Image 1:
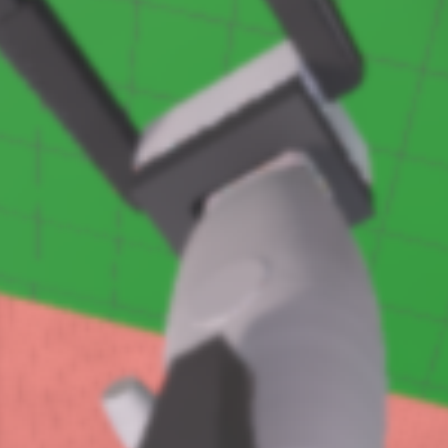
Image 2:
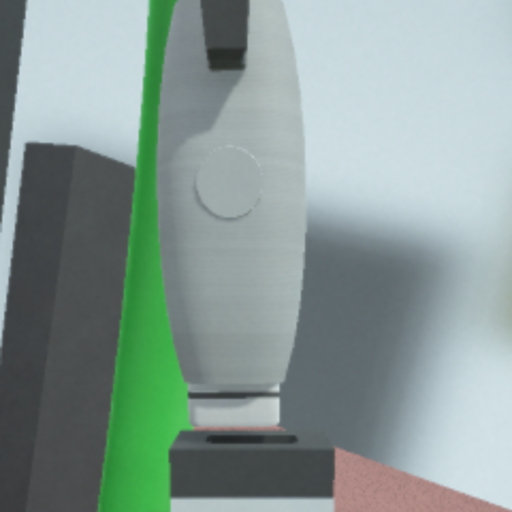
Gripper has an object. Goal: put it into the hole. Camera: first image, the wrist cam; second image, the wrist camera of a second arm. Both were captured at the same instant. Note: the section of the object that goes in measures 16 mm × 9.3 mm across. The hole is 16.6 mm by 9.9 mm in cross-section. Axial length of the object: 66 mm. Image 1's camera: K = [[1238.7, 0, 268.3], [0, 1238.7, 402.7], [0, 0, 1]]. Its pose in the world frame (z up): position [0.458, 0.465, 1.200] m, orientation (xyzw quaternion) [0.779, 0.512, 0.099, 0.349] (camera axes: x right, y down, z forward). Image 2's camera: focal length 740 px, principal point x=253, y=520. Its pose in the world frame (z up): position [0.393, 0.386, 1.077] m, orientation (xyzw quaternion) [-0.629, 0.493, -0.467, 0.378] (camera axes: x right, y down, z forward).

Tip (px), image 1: x=268, y=198
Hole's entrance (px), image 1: x=252, y=204
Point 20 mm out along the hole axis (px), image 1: x=249, y=273
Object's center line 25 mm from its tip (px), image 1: x=271, y=294
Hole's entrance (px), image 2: x=252, y=438
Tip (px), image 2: x=234, y=423
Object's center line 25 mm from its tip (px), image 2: x=232, y=277
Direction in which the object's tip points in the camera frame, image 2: [0.01, 0.97, 0.23]
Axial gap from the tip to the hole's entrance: 2.9 mm
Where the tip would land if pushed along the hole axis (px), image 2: x=234, y=439
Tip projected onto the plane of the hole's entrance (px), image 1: x=268, y=189
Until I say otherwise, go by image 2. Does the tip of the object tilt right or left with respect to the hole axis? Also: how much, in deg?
0 deg
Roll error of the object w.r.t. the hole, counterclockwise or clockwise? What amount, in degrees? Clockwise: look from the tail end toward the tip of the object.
0 deg
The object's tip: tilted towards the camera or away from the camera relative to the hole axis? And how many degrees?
2 deg towards
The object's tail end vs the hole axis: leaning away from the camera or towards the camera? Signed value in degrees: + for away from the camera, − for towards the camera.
2
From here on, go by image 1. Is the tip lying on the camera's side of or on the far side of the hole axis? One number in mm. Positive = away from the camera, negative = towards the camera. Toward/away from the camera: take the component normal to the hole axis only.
-2.5
